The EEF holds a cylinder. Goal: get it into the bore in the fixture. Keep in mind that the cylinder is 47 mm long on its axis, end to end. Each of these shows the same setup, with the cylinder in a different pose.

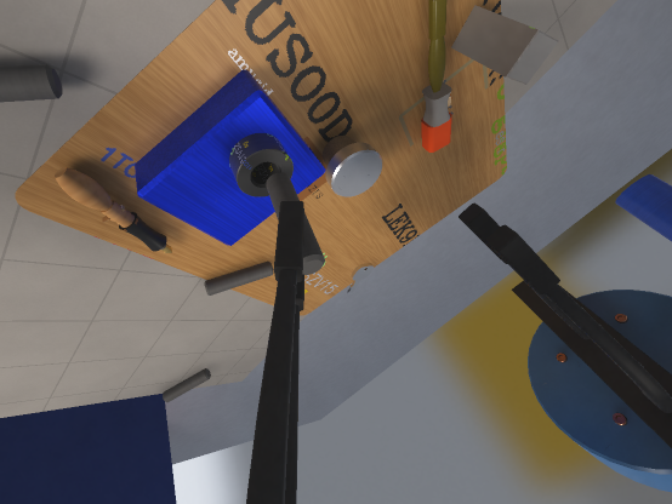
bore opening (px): [266, 174]

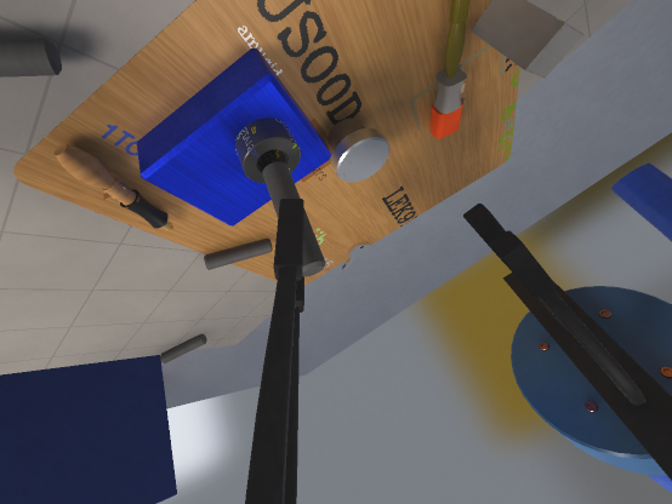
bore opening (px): [272, 162]

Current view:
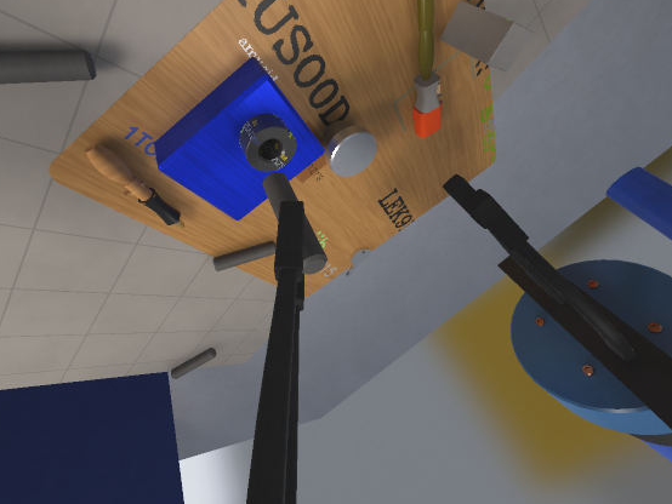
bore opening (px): [272, 150]
